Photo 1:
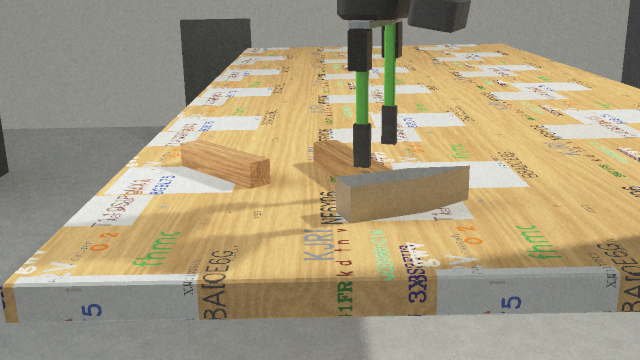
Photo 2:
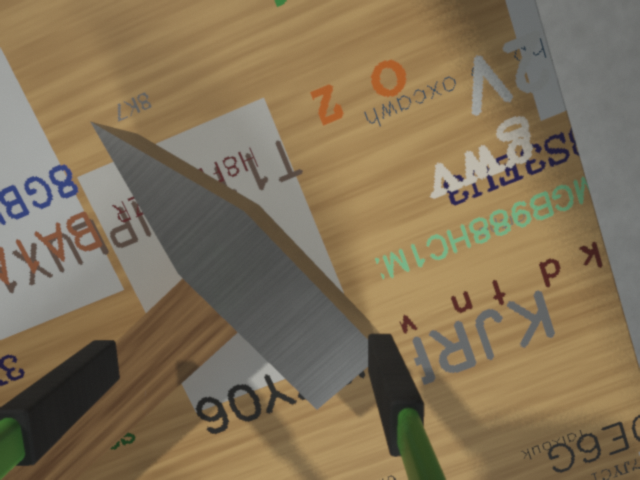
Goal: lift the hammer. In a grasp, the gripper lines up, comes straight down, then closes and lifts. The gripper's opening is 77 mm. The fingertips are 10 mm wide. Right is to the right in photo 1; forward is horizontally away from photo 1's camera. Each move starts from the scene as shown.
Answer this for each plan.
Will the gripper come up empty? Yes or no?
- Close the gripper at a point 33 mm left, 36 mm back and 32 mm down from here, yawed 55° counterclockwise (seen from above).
Yes
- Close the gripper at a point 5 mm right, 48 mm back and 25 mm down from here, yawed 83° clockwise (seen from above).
Yes
